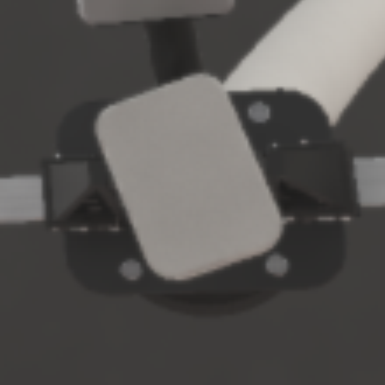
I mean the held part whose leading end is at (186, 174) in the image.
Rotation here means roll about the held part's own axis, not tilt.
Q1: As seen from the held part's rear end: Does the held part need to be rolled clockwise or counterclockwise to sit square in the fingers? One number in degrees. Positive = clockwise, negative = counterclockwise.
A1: -17
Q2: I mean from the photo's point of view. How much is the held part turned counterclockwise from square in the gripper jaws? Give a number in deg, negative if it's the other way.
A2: +17
